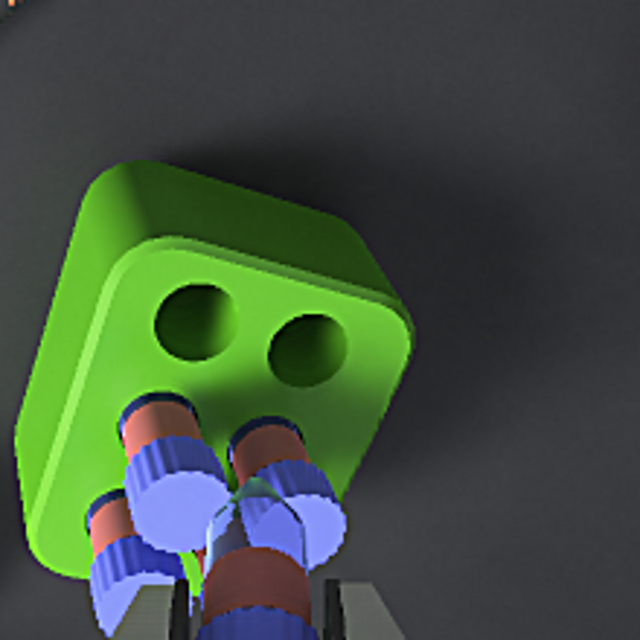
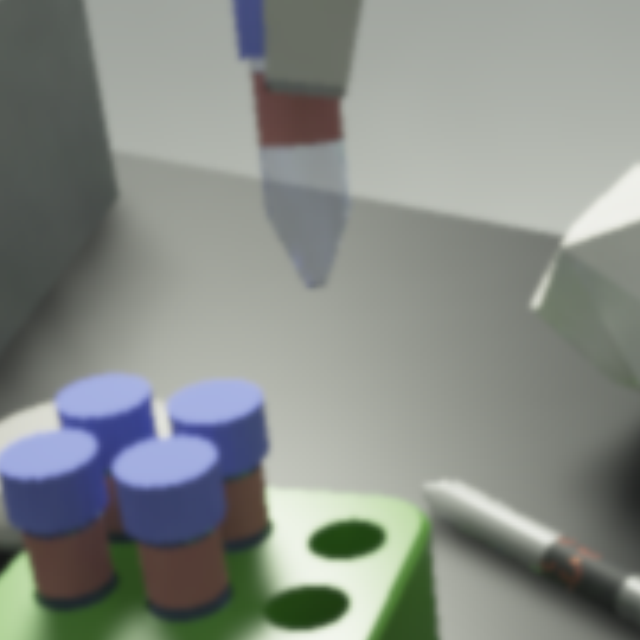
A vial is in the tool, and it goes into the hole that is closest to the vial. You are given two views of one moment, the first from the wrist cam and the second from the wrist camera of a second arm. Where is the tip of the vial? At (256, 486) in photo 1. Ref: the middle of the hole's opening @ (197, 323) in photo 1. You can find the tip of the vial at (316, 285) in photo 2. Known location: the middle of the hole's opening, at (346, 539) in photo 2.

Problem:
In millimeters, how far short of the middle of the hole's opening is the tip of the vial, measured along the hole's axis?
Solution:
43.6 mm
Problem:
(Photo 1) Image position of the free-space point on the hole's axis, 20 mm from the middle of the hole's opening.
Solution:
(222, 390)
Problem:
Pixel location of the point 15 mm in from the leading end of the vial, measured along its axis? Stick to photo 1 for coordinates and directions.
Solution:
(256, 558)
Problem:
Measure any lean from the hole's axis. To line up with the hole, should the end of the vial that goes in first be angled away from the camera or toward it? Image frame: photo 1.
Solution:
toward
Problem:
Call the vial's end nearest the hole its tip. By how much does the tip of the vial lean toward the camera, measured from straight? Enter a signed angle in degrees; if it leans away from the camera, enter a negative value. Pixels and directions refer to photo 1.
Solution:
-5°
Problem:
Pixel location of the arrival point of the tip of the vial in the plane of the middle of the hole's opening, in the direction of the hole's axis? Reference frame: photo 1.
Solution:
(195, 323)
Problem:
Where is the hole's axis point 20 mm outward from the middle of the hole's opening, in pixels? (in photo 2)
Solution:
(333, 428)
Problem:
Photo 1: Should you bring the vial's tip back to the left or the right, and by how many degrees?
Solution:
The left, 11°
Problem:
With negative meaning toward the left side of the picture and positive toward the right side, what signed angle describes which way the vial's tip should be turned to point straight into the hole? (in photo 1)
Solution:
-11°
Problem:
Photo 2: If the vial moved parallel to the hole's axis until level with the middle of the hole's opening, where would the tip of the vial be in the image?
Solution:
(346, 538)
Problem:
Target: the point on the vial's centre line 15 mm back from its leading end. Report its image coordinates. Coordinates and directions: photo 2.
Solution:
(305, 182)
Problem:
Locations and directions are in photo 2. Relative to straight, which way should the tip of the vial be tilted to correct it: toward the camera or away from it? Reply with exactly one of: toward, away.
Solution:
away
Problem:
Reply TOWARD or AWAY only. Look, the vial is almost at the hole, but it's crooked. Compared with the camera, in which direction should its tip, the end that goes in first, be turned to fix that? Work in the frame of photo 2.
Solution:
AWAY
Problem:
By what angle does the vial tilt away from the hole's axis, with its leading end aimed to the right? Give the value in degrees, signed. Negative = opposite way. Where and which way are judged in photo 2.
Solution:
-1
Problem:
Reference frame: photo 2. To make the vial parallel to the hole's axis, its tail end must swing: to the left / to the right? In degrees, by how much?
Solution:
1° left
